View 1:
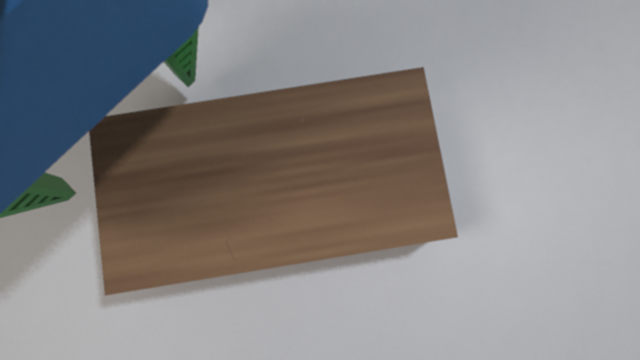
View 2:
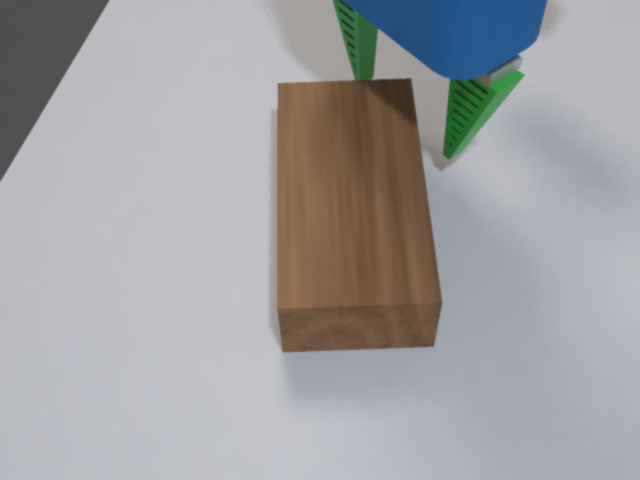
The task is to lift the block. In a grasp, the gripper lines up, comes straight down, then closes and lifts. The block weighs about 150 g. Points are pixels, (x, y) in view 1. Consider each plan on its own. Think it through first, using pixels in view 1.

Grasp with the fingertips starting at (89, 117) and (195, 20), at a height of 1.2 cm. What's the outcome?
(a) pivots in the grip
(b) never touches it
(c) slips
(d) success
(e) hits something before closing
Way in: clear.
Between the pads: nothing. They close 0.8 cm to the side of it.
Answer: b

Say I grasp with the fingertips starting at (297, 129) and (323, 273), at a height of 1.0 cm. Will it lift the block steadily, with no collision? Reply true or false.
Way in: a finger hits the block at (303, 99).
Answer: false
